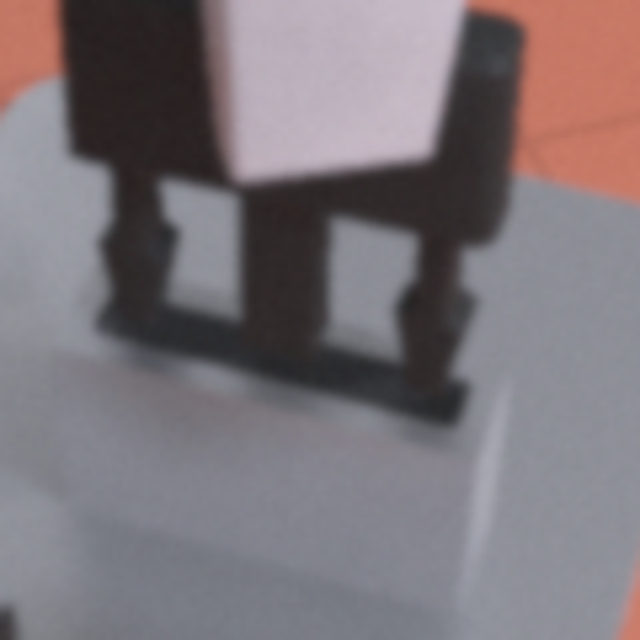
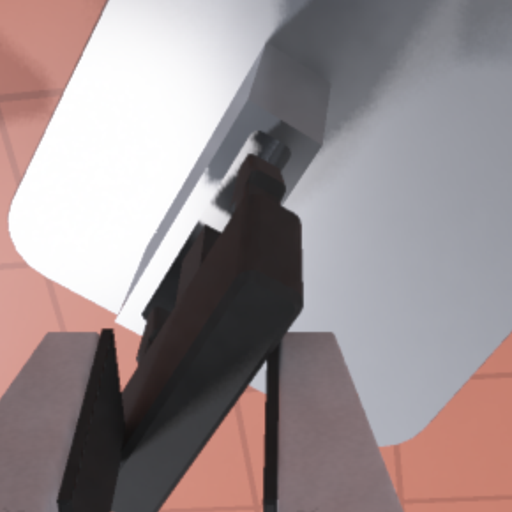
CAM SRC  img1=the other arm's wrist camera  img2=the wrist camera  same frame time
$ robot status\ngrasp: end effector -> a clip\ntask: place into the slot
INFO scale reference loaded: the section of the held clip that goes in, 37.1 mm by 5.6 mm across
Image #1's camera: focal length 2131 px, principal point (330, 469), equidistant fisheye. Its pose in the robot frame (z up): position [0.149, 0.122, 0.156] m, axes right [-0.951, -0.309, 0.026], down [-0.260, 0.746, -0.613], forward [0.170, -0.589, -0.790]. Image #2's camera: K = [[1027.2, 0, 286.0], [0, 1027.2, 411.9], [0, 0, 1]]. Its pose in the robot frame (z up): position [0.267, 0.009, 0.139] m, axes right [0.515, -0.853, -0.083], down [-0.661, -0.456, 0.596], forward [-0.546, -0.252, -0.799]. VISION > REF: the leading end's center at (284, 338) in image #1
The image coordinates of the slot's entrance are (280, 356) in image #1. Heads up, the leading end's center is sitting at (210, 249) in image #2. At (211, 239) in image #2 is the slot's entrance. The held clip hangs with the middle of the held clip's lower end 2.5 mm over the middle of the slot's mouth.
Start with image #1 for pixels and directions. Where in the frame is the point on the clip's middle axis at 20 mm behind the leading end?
(285, 180)

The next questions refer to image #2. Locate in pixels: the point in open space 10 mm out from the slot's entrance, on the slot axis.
(202, 270)

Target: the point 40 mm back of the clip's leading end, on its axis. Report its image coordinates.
(191, 409)

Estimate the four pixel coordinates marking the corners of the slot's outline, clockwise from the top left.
(255, 126), (294, 151), (174, 336), (138, 317)

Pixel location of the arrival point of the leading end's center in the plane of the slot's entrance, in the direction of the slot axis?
(212, 242)

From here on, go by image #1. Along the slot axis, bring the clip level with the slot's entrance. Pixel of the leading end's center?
(284, 355)

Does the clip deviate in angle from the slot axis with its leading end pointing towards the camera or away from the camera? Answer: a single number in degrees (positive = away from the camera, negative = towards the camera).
-5

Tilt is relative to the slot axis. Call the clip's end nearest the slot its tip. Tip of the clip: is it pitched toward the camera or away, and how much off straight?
Toward, 5°

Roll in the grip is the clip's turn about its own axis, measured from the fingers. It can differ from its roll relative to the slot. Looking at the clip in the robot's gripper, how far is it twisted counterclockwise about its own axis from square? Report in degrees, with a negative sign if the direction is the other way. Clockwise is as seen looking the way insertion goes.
-31

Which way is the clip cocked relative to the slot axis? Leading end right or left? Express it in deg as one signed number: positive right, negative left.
0

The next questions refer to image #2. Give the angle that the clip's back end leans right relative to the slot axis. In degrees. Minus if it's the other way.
5

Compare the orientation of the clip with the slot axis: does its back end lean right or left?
right
